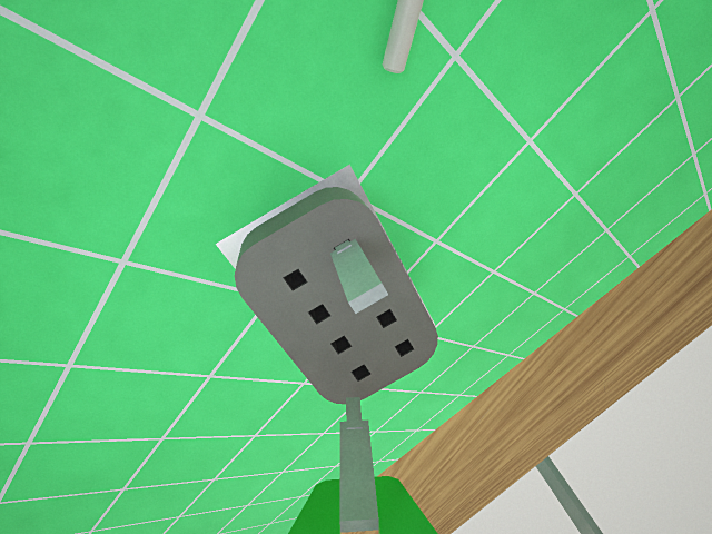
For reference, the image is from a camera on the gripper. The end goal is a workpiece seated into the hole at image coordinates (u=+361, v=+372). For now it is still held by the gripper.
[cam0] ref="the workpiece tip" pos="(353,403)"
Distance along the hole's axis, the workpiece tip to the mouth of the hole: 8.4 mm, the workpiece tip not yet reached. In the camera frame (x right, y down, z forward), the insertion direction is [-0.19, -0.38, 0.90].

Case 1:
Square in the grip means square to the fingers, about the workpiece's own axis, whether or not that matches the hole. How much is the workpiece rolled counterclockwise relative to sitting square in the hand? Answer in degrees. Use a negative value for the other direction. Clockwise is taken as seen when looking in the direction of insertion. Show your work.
Across its tip, its midline runs from (346,403) to (360,402)
Square in the fingers, that would run from (346,403) to (360,402)
So it's rolled about 0°
=> 0
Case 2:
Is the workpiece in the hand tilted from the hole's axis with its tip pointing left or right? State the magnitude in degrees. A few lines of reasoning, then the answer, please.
Tip at (353,403)
30 mm back along its center line: (358,499)
If it were straight, that would be at (379,503)
The difference has a component of 18.9 px left
At about 4.82 px/mm, that's 18.9 / 4.82 = 3.9 mm
Its back end leans asin(3.9 / 30) = 7° that way, so its tip points right
=> 7 deg right
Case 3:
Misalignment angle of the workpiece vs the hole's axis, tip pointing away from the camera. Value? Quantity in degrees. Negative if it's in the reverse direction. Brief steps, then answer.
If it were straight, the workpiece would be seen about 44° from end-on
It's seen about 39° from end-on
Its back end leans 44 - 39 = 5° toward the camera, so its tip points away from the camera
=> 5
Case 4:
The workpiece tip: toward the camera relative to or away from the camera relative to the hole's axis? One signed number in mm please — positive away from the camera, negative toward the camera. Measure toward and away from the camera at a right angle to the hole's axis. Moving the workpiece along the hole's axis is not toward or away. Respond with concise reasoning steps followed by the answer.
Tip at (353,403), hole at (361,372)
Gap along the axis ≈ 8.4 mm
Pushed straight in, it lands at (348,383)
Its miss has a component of 6.0 px away from the camera
Scale that way ≈ 2.61 px/mm
Offset = 6.0 / 2.61 = 2.3 mm
=> 2.3
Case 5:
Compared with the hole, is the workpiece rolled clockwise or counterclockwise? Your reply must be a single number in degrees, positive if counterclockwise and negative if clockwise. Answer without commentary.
-27
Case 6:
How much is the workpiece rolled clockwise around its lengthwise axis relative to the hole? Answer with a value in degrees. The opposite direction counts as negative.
27
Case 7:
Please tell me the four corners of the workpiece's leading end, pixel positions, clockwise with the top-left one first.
(345,397), (360,396), (360,408), (346,409)
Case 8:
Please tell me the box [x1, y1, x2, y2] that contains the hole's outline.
[351, 364, 370, 380]
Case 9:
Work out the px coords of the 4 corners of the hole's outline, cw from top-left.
(351,371), (363,364), (370,374), (358,380)
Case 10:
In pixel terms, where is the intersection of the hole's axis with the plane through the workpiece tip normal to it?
(367,392)
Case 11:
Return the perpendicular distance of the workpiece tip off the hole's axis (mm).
5.2
